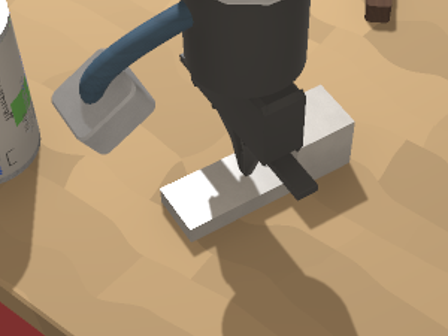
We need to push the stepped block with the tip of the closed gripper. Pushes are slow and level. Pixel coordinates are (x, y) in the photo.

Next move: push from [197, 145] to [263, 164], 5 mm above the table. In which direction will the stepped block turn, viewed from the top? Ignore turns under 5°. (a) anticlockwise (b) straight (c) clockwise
a
